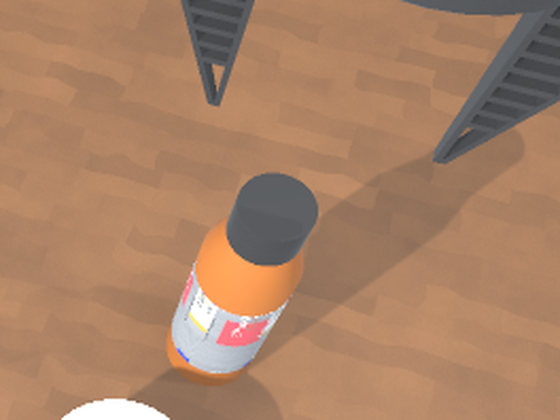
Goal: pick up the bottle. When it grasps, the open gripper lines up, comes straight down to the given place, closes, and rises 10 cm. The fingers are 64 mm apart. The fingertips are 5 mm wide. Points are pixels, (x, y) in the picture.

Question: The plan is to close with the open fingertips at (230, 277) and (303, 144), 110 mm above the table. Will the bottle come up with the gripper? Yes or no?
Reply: Yes
